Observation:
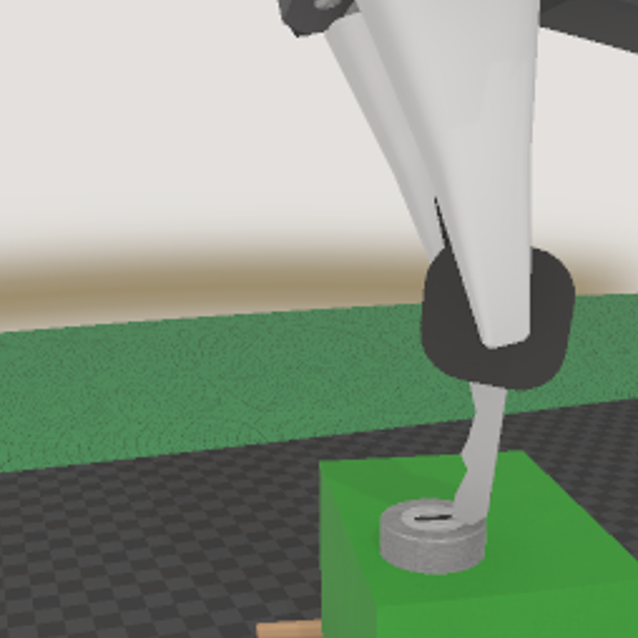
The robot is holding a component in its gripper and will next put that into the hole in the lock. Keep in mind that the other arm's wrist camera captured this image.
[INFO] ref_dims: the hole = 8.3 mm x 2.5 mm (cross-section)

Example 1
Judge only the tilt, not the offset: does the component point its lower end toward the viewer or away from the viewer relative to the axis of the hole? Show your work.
If it were straight, the component would be seen about 67° from end-on
It's seen about 54° from end-on
Its top leans 67 - 54 = 13° toward the viewer, so its lower end points away from the viewer
Answer: Away
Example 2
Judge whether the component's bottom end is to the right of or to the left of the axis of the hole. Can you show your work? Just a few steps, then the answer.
Lower end at (467, 521), hole at (433, 518)
Gap along the axis ≈ 0.5 mm
Pushed straight in, it lands at (467, 523)
Its miss has a component of 33.9 px to the right
Scale that way ≈ 4.71 px/mm
Offset = 33.9 / 4.71 = 7.2 mm
Answer: Right
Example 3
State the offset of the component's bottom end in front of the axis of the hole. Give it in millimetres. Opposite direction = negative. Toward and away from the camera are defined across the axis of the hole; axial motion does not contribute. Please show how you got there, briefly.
Lower end at (467, 521), hole at (433, 518)
Gap along the axis ≈ 0.5 mm
Pushed straight in, it lands at (467, 523)
Its miss has a component of 3.7 px toward the viewer
Scale that way ≈ 1.87 px/mm
Offset = 3.7 / 1.87 = 2.0 mm
Answer: +2.0
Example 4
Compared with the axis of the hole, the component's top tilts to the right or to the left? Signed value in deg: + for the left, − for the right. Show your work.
Lower end at (467, 521)
30 mm back along its center line: (485, 396)
If it were straight, that would be at (474, 383)
The difference has a component of 11.0 px to the right
At about 5.07 px/mm, that's 11.0 / 5.07 = 2.2 mm
Its top leans asin(2.2 / 30) = 4° that way, so its lower end points to the left
Answer: -4
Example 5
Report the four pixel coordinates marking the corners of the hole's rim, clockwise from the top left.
(413, 517), (450, 514), (453, 519), (415, 521)
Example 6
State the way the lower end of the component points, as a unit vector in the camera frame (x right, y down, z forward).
[-0.09, 0.88, 0.47]
